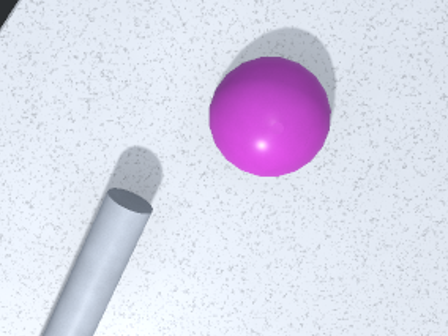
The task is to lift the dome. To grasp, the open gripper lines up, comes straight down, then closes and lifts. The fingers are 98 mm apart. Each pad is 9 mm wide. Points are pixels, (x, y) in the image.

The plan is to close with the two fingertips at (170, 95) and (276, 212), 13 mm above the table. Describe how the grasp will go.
A finger catches its edge, and pushes it aside.
